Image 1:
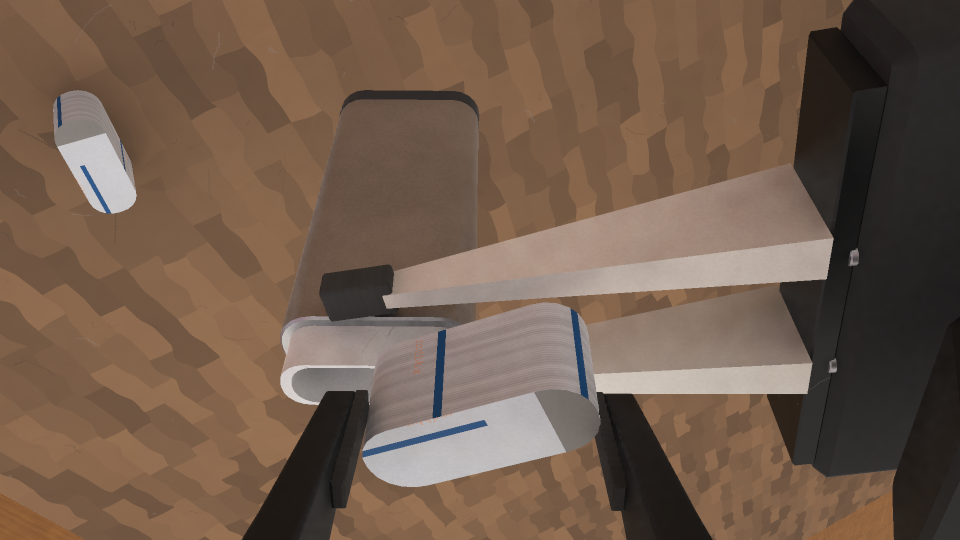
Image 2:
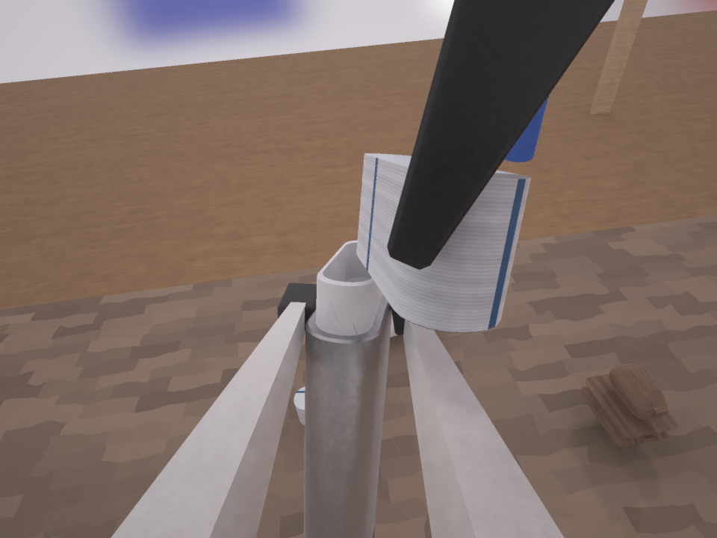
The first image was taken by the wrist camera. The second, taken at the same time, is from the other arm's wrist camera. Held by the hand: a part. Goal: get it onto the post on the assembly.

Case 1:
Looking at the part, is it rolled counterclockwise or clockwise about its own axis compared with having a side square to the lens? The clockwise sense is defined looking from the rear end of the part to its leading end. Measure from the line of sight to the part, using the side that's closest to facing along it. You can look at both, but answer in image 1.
counterclockwise
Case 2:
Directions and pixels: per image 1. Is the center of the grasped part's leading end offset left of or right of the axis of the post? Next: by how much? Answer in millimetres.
right, 23.0 mm
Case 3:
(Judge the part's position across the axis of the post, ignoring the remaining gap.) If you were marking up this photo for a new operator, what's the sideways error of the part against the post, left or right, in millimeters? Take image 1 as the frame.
Right, 23.0 mm
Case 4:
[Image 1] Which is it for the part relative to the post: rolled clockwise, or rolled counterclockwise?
counterclockwise
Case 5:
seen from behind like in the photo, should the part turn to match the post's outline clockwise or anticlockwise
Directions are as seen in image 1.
clockwise
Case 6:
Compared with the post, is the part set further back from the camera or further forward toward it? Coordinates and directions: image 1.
Further forward
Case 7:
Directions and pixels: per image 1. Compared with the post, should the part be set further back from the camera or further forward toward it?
Further back
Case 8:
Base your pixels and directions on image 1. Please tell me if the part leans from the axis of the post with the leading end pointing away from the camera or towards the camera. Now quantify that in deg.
away, 2 deg
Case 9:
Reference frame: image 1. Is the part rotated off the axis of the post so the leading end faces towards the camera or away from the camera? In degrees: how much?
away, 2 deg
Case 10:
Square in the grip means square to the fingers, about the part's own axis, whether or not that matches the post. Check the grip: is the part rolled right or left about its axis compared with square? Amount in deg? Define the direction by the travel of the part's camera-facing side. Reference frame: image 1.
left, 22 deg
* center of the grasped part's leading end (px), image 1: [479, 352]
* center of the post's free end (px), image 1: [372, 386]
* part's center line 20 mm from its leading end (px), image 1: [478, 427]
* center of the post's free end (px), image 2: [357, 259]
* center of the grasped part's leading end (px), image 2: [415, 279]
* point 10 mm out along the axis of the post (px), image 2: [359, 223]
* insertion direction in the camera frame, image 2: [-0.05, 0.95, 0.32]
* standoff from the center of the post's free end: 4.7 mm
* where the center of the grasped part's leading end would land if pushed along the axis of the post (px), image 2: [413, 300]
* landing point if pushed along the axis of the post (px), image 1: [479, 337]
